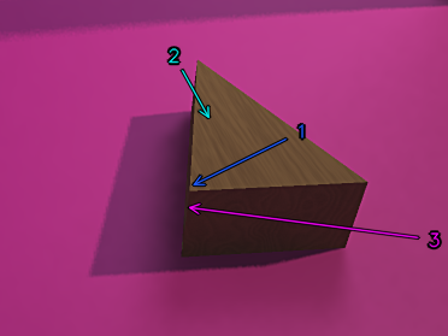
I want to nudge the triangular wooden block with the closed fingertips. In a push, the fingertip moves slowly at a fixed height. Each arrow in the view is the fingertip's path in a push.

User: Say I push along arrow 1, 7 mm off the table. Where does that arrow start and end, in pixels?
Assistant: From (286, 139) to (194, 184)

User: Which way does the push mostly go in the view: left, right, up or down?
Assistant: left

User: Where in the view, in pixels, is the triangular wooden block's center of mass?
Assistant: (238, 163)

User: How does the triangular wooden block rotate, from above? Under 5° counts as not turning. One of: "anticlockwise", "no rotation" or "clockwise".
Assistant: anticlockwise
